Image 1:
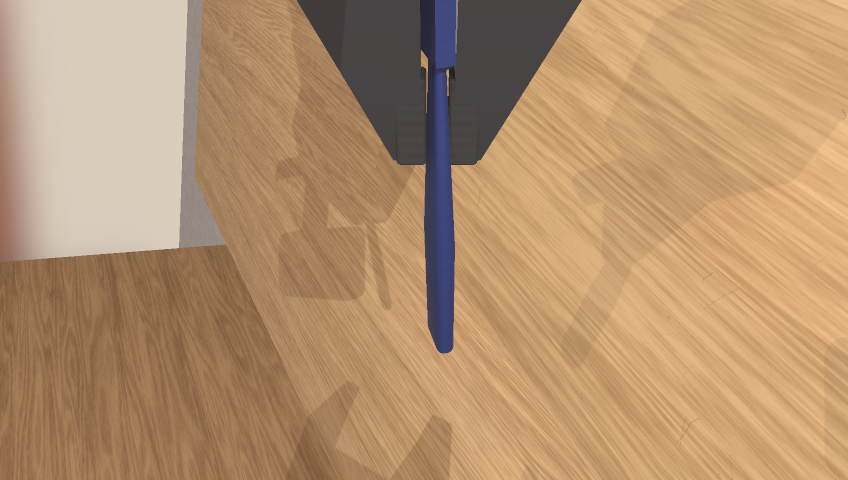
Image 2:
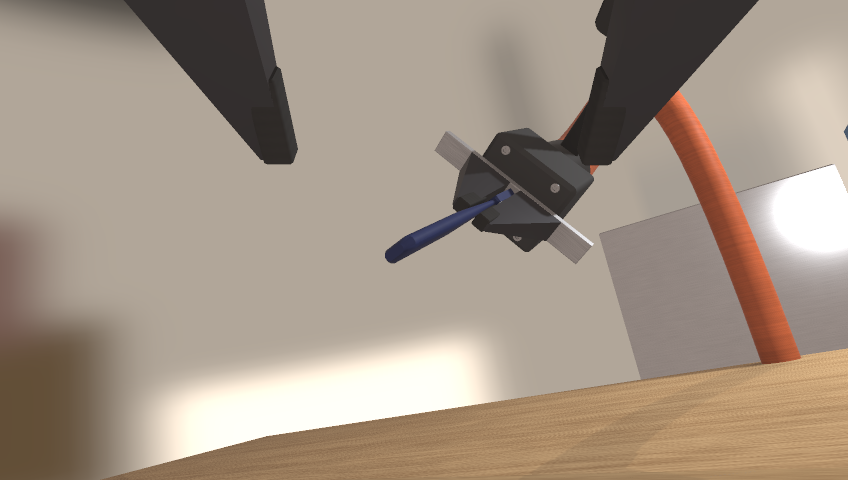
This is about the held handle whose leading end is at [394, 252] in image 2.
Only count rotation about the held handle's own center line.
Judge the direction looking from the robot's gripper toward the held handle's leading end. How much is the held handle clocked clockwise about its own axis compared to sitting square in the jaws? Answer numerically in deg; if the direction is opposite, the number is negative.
-18
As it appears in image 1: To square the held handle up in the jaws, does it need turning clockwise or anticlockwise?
clockwise
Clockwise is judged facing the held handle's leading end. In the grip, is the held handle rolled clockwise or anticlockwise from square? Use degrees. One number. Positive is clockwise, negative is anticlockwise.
+18
